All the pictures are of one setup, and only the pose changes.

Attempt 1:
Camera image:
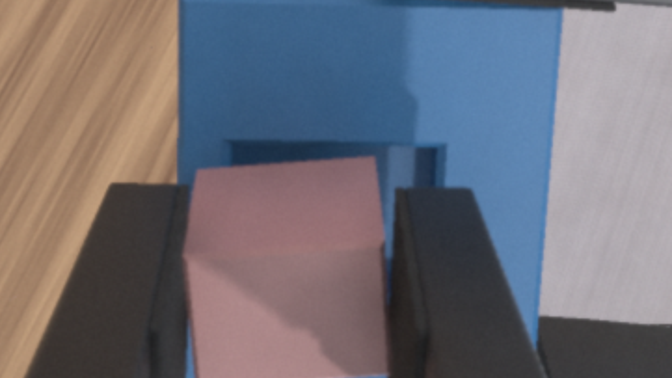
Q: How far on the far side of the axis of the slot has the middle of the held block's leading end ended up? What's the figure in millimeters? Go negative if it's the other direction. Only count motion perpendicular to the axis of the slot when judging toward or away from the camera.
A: -1

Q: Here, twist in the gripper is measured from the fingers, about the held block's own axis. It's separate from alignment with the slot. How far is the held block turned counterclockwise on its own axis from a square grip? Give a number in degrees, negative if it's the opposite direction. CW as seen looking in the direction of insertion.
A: +6

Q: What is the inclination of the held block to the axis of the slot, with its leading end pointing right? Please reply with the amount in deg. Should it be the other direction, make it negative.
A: 0

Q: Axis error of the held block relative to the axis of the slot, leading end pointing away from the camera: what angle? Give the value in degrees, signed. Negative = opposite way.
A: 0

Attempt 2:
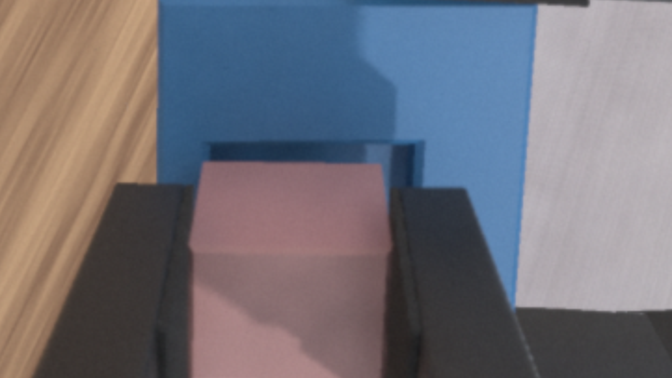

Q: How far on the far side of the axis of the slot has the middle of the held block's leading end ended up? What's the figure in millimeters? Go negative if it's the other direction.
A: -1

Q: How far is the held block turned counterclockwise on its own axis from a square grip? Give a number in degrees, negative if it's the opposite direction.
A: 0

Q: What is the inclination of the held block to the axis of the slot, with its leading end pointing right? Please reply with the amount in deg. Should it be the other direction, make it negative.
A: +4

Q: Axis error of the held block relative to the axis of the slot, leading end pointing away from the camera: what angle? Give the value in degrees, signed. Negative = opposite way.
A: +1

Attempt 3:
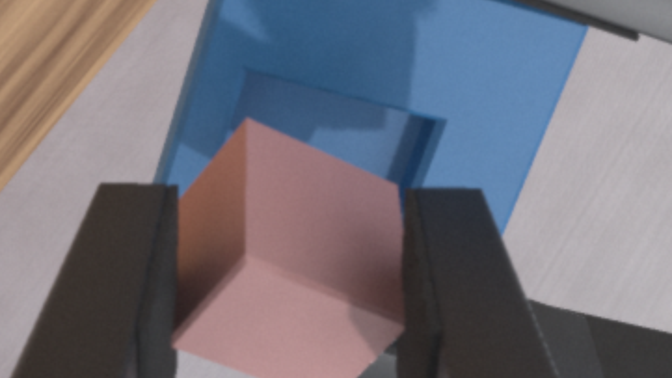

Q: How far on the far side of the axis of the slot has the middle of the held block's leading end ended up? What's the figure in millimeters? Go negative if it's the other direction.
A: -3

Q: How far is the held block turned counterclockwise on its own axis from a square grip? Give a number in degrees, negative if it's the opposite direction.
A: -32

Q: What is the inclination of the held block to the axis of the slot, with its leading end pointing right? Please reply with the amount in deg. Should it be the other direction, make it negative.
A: -1

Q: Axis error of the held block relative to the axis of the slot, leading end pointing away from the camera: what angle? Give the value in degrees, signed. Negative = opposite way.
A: -13

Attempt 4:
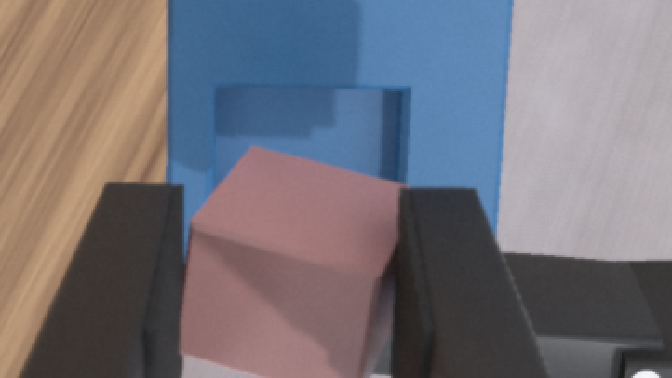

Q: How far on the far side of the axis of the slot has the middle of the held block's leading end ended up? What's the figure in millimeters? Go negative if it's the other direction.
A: 0

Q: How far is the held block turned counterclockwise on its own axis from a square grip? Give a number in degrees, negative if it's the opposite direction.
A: -7

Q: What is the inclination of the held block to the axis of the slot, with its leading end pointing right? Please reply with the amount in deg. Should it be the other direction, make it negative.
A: +17

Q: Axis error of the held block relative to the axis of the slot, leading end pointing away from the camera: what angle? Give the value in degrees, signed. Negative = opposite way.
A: +1

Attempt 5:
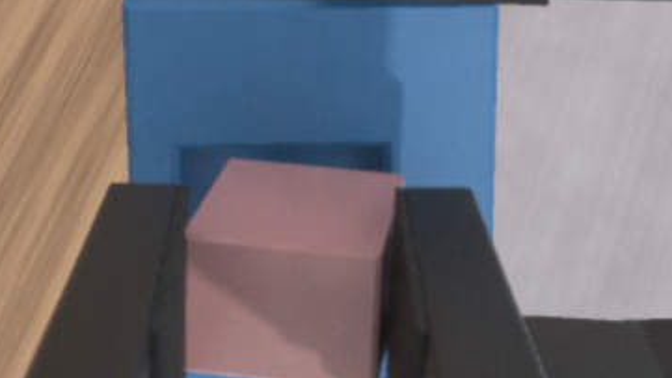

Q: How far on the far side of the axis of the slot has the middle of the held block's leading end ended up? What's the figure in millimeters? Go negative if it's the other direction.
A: -2

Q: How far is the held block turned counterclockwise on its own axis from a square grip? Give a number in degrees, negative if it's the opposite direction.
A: 0

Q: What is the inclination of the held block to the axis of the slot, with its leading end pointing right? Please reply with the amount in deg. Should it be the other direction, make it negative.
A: +11

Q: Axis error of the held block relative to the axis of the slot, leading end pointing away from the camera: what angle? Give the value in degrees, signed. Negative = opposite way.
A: +1

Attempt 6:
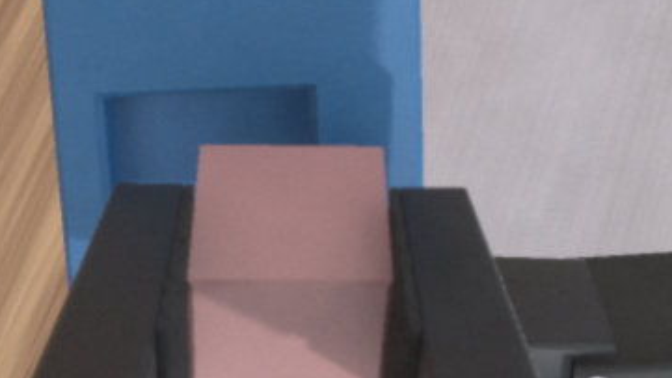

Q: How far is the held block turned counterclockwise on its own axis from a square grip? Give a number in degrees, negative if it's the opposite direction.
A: 0

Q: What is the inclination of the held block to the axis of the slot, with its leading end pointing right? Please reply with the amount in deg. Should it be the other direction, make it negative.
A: -2

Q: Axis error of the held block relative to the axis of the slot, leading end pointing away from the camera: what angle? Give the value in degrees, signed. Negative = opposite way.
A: -18

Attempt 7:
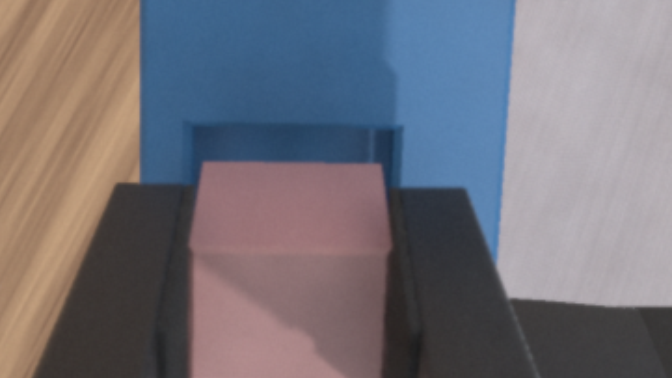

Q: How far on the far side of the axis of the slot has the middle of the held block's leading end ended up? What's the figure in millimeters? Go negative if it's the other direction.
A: 0

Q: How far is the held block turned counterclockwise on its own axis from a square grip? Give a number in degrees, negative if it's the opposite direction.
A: 0

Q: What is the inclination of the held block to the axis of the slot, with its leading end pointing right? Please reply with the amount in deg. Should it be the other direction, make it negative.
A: 0

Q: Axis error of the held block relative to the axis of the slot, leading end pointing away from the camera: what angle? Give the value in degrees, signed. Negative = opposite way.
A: 0

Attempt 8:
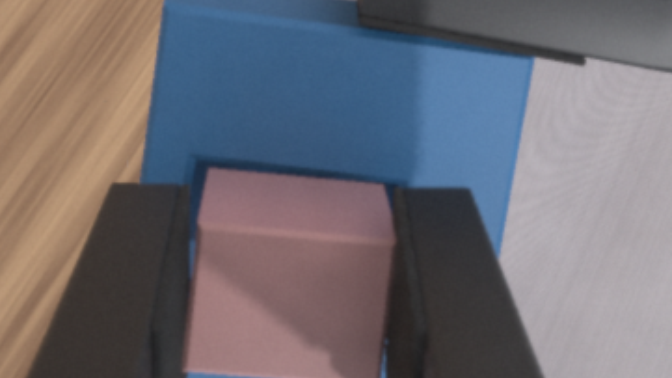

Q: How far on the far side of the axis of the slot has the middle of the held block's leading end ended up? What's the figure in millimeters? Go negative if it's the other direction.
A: -2

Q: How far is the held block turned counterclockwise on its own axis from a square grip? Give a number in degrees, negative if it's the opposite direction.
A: -5

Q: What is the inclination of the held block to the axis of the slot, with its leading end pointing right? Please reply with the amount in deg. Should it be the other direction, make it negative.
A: 0

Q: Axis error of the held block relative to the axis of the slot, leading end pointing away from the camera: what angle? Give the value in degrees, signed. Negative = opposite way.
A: +5
